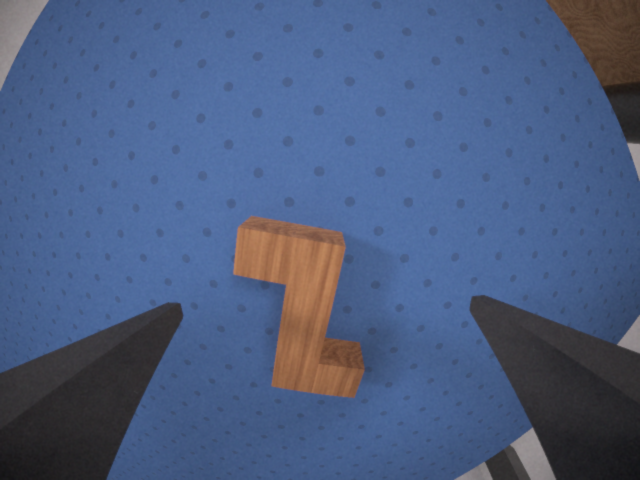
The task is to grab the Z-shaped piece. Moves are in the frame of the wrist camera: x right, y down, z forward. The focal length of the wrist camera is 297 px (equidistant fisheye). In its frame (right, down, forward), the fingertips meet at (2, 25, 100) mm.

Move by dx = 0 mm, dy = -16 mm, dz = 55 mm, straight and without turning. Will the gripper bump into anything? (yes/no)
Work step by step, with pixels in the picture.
Path of the gripper's tip: (326, 311) to (325, 257)
Height above the table: 50 mm to -7 mm
After 51 mm, a finger hits the table at (428, 253).
Answer: yes

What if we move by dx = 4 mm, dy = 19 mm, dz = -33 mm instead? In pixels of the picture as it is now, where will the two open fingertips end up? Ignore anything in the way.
(153, 397) and (522, 384)

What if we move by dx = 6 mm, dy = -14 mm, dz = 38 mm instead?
(226, 265) and (447, 259)

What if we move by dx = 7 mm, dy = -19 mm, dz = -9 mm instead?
(186, 262) and (501, 253)

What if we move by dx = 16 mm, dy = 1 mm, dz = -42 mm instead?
(168, 356) and (579, 328)

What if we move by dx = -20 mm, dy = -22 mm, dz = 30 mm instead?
(171, 247) and (399, 242)

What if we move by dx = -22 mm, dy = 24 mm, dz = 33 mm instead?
(176, 337) and (391, 339)

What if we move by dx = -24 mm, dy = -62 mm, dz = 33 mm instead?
(170, 168) and (389, 157)
